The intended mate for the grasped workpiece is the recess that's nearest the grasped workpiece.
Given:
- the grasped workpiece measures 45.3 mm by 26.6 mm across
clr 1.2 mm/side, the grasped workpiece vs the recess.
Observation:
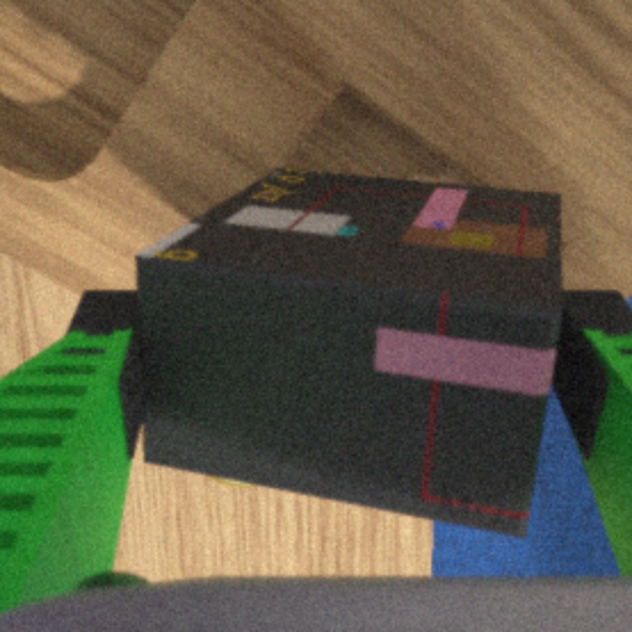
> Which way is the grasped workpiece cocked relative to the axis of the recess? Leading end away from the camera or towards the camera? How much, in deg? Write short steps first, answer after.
Leading end at (407,258)
50 mm back along its center line: (333,384)
If it were straight, that would be at (461,464)
The difference has a component of 89.0 px towards the camera
At about 6.84 px/mm, that's 89.0 / 6.84 = 13.0 mm
Its tail end leans asin(13.0 / 50) = 15° that way, so its leading end points away from the camera
So: 15° away
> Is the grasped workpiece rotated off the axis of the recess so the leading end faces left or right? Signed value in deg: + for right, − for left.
+13
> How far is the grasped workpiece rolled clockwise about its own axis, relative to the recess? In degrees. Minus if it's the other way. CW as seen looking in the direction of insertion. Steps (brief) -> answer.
Across its leading end, its midline runs from (282,243) to (542,273)
Matched to the recess, that would run from (308,173) to (506,343)
So it's rolled about 36° counterclockwise
So: -36
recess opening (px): (400,234)
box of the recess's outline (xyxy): [242, 90, 556, 354]
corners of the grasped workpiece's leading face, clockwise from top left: (284,172), (553,197), (532,344), (280,310)
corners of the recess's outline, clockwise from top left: (343,90), (556,245), (447,354), (242,223)
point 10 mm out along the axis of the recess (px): (407,262)
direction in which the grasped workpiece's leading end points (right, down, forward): [0.29, -0.34, 0.89]
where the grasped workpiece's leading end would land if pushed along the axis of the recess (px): (400,234)
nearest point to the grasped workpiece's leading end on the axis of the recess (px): (406,258)
